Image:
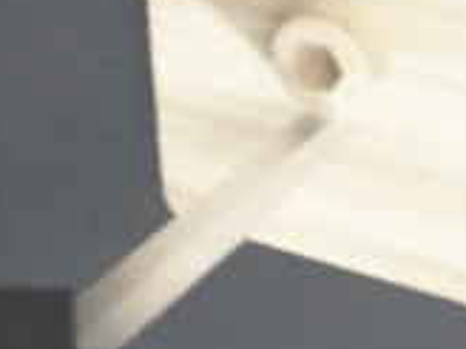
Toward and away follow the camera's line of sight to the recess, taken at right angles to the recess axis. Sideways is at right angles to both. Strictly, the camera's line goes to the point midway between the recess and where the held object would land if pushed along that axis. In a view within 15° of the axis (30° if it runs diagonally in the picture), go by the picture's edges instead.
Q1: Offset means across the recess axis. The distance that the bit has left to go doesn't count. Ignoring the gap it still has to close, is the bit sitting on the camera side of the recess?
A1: No
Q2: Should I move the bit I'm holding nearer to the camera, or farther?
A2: I should move it nearer.
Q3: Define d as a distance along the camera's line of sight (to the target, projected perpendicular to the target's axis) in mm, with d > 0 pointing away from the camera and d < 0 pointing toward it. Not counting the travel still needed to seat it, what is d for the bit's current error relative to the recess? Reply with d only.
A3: 4.5
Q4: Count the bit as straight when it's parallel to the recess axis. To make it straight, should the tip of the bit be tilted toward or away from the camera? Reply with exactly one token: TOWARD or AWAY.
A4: TOWARD
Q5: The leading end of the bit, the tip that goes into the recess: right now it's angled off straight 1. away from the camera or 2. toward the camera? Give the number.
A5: 1
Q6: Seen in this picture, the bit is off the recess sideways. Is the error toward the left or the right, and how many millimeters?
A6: Toward the right, 4.5 mm
